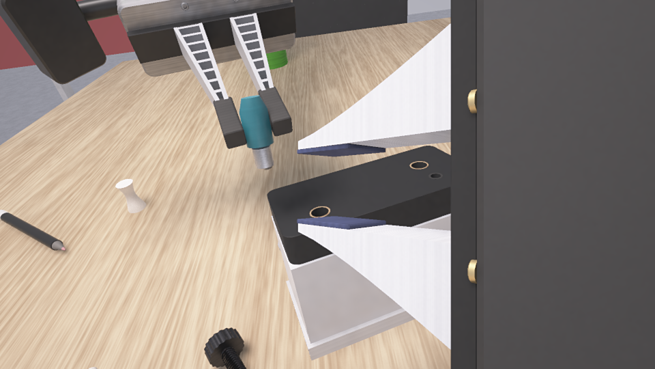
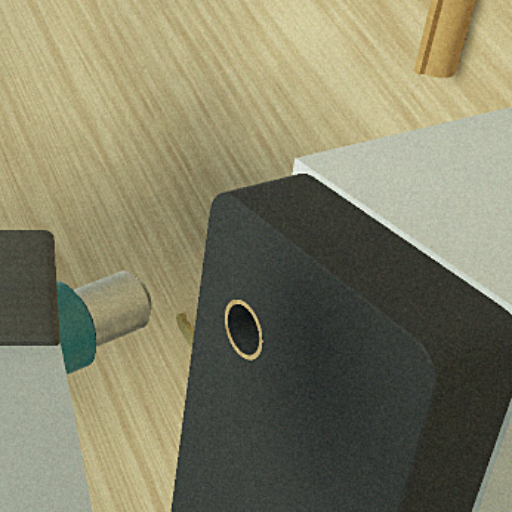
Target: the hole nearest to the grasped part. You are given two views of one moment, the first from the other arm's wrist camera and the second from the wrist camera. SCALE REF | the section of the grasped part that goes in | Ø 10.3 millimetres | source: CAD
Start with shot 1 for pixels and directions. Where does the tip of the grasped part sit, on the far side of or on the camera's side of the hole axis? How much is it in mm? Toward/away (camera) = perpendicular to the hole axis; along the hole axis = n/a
6.6 mm to the far side
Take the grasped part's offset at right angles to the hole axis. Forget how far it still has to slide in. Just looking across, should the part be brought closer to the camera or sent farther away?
closer
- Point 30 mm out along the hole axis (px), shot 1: [311, 166]
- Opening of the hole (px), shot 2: [243, 329]
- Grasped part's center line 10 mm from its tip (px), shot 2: [90, 316]
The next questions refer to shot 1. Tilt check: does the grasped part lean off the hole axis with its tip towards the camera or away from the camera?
Towards
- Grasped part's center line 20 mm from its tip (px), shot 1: [258, 133]
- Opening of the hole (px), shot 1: [319, 212]
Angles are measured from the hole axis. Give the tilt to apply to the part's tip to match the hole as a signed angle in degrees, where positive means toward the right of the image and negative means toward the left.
+2°
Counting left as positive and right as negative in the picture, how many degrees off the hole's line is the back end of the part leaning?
-2°
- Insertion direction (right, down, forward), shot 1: [0.16, 0.87, 0.46]
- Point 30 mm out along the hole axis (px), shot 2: [114, 368]
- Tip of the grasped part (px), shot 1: [265, 168]
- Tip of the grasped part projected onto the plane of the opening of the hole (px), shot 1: [278, 216]
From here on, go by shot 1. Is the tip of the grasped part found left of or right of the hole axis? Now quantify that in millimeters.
24.8 mm left
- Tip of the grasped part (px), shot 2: [139, 296]
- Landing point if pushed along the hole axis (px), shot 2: [291, 254]
